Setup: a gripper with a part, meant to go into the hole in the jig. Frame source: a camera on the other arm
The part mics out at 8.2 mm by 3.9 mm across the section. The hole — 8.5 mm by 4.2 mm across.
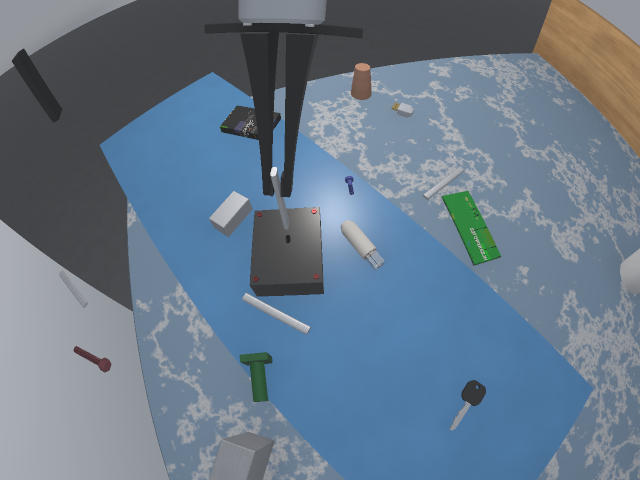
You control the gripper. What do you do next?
Twist the part 7 degrees counterclockwise, as seen from its tail end. Shift the part 2 mm left and 2 mm to the far side. Then push it straight in.
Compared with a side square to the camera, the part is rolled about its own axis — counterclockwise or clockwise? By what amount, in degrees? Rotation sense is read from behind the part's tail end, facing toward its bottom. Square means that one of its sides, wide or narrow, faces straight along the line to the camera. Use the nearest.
Can't tell exactly from this view: somewhere between 32 degrees clockwise and 1 degree clockwise. A closer look or another angle would help.
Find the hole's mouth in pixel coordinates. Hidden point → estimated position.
(287, 239)
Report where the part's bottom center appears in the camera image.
(286, 225)
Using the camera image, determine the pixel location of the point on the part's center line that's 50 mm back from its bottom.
(277, 188)
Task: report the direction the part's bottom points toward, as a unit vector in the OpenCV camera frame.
[0.04, 0.47, 0.88]
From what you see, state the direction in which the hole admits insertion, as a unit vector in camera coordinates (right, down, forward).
[0.04, 0.47, 0.88]
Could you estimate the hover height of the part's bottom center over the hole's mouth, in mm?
26 mm
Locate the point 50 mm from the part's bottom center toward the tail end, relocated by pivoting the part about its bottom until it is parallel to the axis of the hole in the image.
(278, 188)
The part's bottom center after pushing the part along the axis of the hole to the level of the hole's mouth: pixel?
(290, 240)
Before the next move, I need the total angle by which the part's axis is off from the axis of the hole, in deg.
0 degrees
